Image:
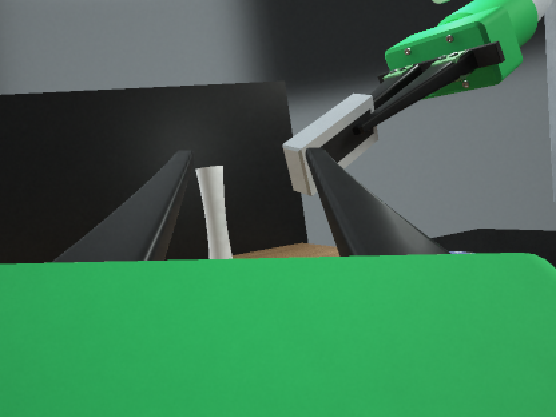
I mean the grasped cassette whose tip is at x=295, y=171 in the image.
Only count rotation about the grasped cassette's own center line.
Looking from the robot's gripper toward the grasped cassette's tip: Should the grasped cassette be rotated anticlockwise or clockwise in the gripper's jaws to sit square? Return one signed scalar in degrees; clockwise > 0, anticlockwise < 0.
18
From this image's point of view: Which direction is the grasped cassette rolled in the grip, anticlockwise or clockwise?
Clockwise
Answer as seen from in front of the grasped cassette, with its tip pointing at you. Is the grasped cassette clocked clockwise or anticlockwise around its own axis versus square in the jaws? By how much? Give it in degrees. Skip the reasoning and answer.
Clockwise, 18°
